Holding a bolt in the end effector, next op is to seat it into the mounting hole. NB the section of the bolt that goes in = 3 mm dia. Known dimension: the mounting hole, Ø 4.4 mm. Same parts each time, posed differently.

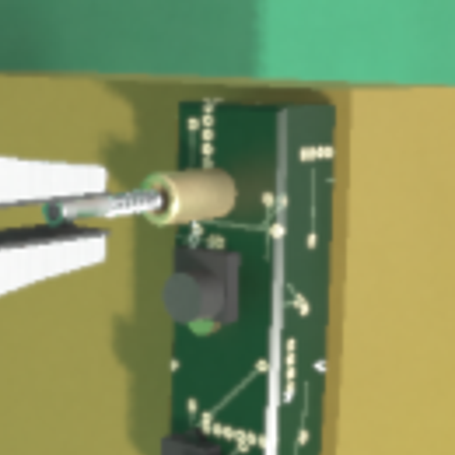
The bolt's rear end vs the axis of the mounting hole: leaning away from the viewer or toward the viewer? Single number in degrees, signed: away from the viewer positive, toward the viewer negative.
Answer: 0
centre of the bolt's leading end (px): [154, 199]
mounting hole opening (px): [156, 199]
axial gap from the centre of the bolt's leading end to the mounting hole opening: 0.6 mm

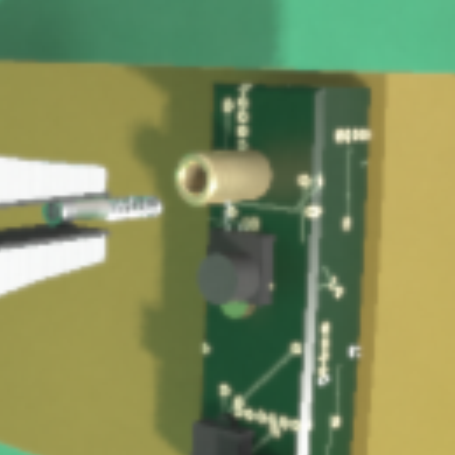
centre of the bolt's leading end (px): [153, 206]
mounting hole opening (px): [193, 178]
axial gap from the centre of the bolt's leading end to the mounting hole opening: 3.5 mm

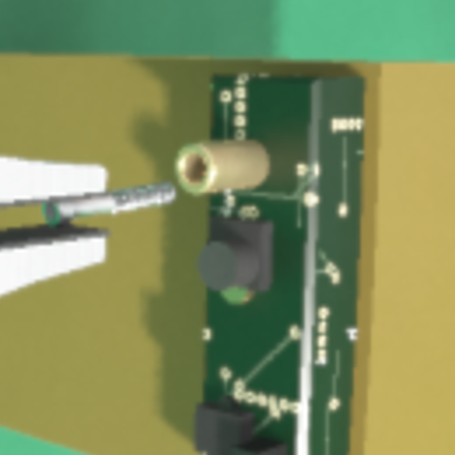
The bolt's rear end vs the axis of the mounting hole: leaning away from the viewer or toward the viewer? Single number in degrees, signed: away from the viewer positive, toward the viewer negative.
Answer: +10
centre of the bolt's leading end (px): [168, 192]
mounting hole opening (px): [193, 168]
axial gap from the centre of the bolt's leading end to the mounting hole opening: 7.7 mm

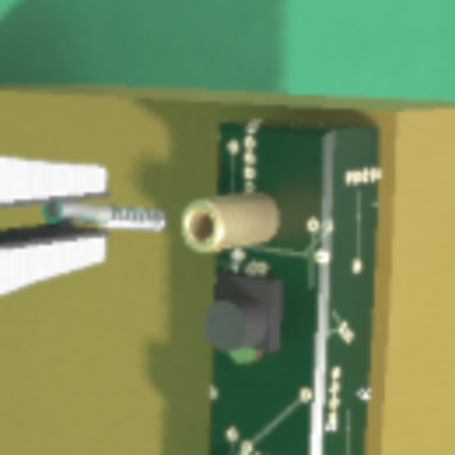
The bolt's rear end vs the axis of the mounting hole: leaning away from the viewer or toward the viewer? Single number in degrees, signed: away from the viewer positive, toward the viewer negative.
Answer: +2
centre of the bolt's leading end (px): [158, 220]
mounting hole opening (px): [199, 225]
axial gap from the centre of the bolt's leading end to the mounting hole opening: 0.4 mm

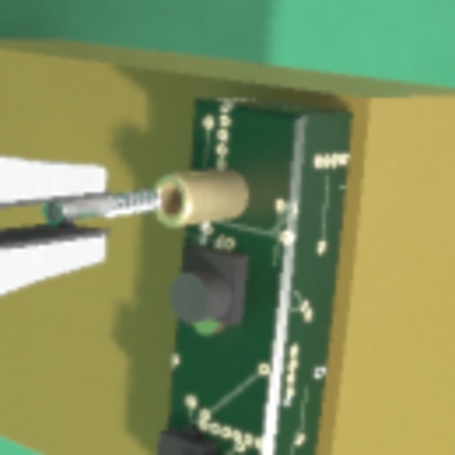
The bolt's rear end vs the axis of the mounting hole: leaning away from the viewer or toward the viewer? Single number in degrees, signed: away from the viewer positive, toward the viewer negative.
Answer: 0
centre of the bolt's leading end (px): [154, 199]
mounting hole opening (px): [169, 200]
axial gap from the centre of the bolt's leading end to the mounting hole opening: 1.4 mm

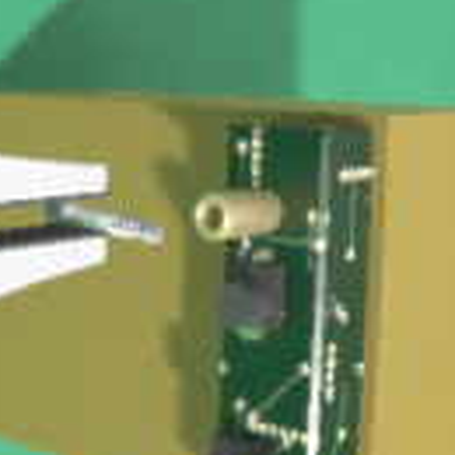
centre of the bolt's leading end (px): [153, 234]
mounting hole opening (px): [210, 216]
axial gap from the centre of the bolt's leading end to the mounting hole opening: 19.8 mm

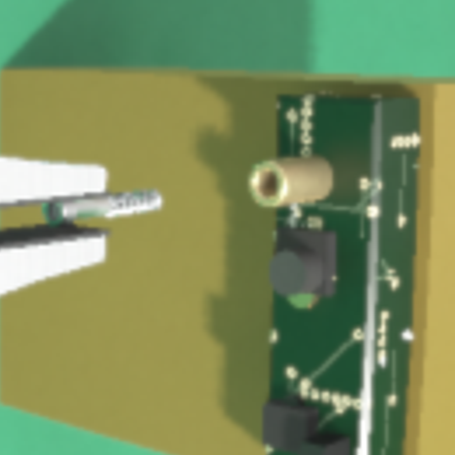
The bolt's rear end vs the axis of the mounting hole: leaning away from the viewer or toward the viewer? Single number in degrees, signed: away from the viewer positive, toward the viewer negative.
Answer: 0
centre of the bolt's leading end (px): [154, 199]
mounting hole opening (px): [266, 184]
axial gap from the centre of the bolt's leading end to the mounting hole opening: 27.0 mm
